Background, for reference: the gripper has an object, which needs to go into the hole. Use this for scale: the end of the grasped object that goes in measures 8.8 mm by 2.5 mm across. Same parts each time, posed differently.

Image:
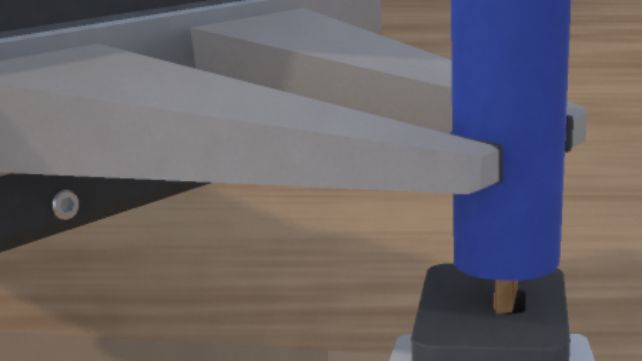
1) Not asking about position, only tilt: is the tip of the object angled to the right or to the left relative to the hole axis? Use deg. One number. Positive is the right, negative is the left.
0
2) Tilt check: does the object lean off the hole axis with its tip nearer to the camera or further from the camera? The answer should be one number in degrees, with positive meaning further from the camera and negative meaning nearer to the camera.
1
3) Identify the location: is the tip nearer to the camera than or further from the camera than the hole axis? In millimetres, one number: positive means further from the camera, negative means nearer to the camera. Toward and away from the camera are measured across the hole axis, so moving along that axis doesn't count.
-1.0

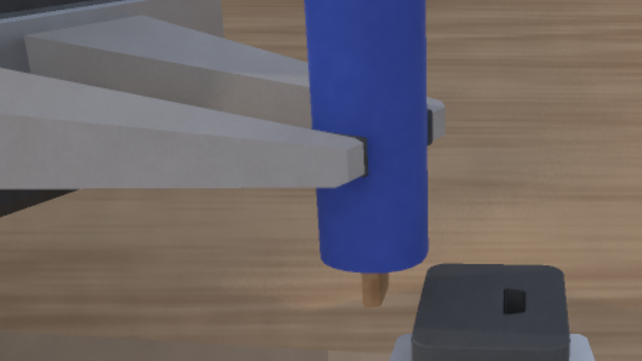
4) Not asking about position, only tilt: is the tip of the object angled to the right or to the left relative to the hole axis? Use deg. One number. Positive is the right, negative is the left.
-1
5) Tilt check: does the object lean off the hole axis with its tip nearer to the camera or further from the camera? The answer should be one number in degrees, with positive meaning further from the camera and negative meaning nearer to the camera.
0
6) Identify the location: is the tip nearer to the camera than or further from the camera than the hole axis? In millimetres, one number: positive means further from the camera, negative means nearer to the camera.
1.0

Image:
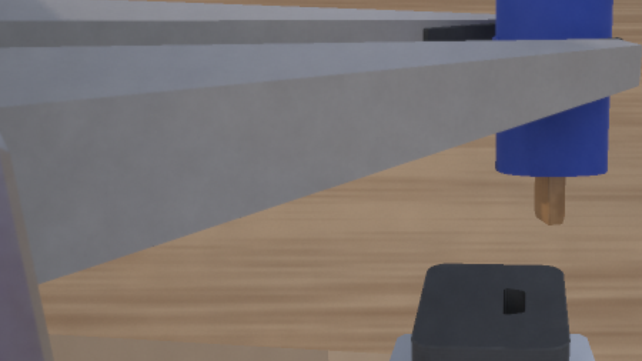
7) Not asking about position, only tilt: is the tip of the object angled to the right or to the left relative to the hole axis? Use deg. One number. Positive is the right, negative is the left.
1
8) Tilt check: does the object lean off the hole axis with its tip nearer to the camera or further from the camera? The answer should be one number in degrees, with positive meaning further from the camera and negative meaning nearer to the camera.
-10
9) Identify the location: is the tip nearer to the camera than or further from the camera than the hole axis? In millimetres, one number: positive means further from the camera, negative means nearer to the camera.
0.5

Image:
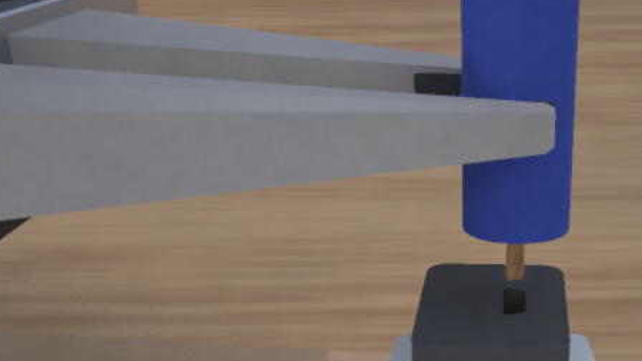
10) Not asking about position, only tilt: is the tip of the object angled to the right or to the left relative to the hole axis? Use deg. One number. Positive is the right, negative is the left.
0
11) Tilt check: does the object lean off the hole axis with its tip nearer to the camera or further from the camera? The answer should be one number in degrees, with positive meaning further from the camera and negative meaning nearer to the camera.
0
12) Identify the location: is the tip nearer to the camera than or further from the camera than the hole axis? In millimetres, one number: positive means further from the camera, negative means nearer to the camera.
0.0
